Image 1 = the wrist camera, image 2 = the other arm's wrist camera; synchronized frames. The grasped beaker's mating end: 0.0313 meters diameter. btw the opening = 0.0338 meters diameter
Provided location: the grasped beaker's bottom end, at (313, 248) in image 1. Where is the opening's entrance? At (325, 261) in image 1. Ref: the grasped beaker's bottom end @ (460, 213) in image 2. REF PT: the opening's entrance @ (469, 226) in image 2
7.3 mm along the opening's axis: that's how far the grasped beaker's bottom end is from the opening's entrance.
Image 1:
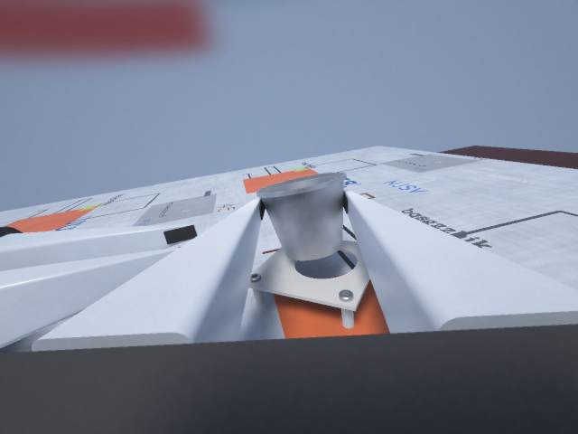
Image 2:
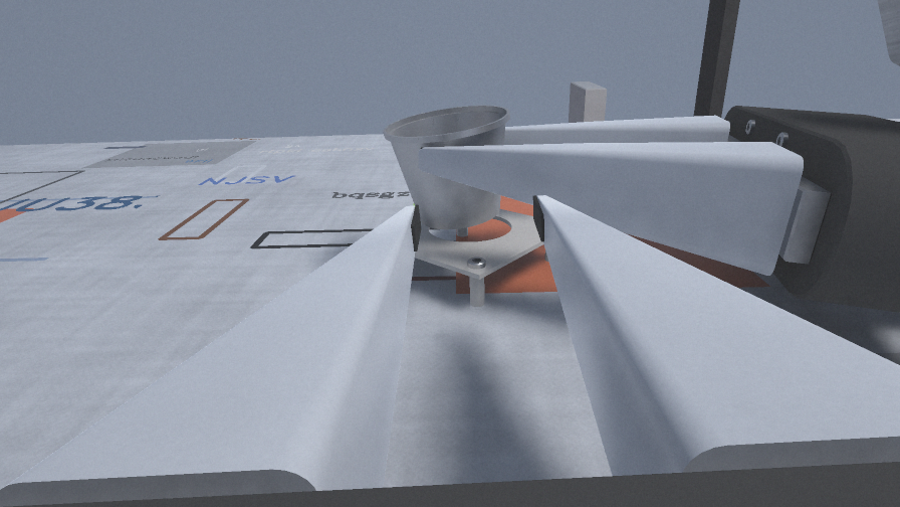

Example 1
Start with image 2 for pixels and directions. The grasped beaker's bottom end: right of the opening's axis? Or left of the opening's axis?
left
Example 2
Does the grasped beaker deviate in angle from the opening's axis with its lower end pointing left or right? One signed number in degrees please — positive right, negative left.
+7
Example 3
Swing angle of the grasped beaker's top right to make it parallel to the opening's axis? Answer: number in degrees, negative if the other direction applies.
+7
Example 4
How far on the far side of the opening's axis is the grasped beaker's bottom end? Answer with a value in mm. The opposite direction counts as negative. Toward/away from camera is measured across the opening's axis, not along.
-4.5
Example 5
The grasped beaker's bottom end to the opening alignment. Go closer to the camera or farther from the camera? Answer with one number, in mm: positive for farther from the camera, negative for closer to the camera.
+4.5
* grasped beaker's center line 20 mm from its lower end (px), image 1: (306, 212)
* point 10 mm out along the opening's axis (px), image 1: (323, 244)
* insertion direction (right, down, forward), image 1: [0.14, 0.93, 0.34]
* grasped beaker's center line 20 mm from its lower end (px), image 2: (452, 163)
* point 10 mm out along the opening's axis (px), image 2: (469, 202)
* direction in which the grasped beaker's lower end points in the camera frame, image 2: [0.15, 0.89, 0.42]
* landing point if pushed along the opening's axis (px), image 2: (460, 230)
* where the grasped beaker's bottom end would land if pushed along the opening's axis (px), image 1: (315, 260)
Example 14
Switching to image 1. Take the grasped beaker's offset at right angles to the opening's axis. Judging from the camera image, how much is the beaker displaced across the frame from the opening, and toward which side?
5.3 mm toward the left
